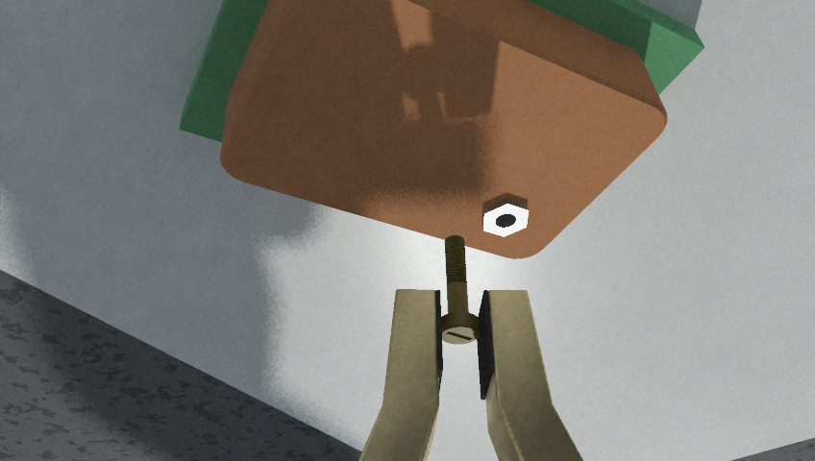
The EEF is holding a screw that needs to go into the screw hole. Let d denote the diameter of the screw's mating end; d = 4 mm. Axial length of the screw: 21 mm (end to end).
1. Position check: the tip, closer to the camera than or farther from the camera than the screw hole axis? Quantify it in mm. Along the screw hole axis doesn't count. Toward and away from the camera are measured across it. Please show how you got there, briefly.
Tip at (454, 240), screw hole at (505, 220)
Gap along the axis ≈ 6.8 mm
Pushed straight in, it lands at (450, 214)
Its miss has a component of 16.1 px closer to the camera
Scale that way ≈ 3.17 px/mm
Offset = 16.1 / 3.17 = 5.1 mm
So: closer, 5.1 mm

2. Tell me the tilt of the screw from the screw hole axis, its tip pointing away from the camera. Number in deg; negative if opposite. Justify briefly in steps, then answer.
If it were straight, the screw would be seen about 51° from end-on
It's seen about 56° from end-on
Its back end leans 56 - 51 = 5° farther from the camera, so its tip points closer to the camera
So: -5

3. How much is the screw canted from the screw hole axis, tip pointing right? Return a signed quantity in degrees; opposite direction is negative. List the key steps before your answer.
Tip at (454, 240)
20 mm back along its center line: (459, 332)
If it were straight, that would be at (467, 327)
The difference has a component of 8.9 px left
At about 5.61 px/mm, that's 8.9 / 5.61 = 1.6 mm
Its back end leans asin(1.6 / 20) = 5° that way, so its tip points right
So: 5
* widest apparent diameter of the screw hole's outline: 21 px
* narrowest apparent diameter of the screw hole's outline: 13 px
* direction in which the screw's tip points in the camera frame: [0.00, -0.82, 0.58]
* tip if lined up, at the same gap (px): (511, 246)
